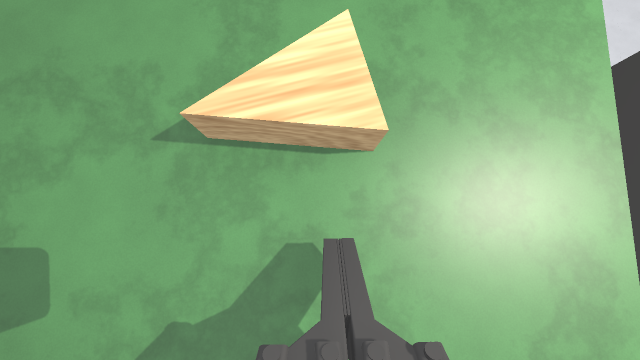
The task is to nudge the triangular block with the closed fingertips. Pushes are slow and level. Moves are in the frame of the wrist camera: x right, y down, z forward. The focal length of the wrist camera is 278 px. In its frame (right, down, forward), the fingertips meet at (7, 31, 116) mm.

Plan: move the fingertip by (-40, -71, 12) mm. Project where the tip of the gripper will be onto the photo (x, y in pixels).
(250, 93)

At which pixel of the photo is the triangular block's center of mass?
(307, 98)

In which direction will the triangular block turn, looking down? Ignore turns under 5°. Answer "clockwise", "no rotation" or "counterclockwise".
clockwise

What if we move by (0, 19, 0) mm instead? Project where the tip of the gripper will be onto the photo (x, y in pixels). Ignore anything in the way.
(337, 300)

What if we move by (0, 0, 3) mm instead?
(337, 252)
